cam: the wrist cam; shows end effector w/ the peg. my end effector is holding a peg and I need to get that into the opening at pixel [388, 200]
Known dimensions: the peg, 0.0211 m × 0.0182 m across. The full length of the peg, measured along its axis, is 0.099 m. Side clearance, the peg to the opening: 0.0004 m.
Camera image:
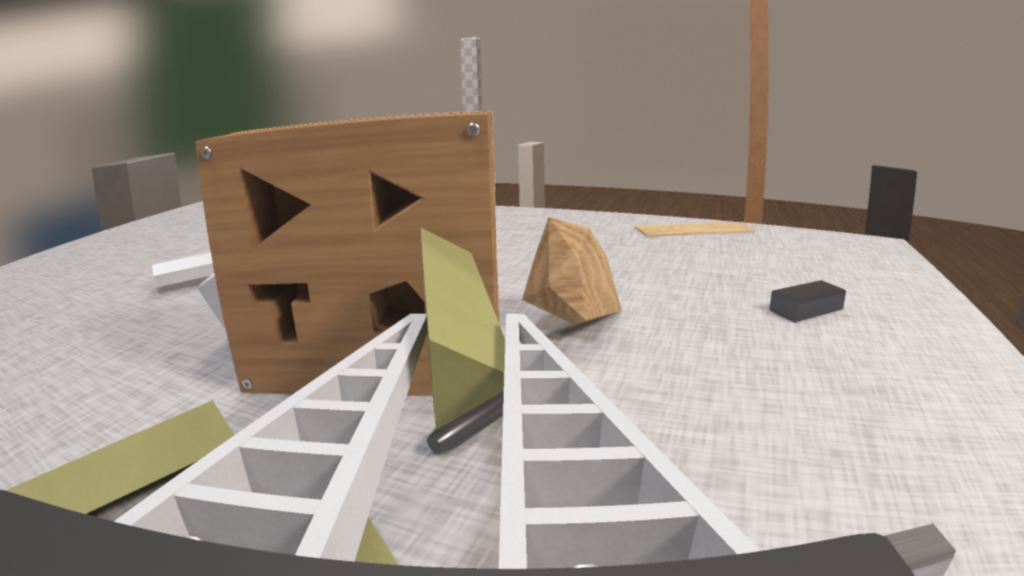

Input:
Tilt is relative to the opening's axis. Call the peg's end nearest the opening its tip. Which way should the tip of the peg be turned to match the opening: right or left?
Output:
Right
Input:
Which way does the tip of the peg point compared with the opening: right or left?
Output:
Left
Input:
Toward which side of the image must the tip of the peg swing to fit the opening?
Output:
Right
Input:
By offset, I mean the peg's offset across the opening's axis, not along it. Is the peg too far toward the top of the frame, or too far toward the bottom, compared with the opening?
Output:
Too far toward the bottom
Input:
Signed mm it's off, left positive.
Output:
-20.5 mm
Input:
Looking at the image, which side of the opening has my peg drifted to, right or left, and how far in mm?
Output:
Right, 20.5 mm
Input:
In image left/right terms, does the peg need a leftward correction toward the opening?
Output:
Yes
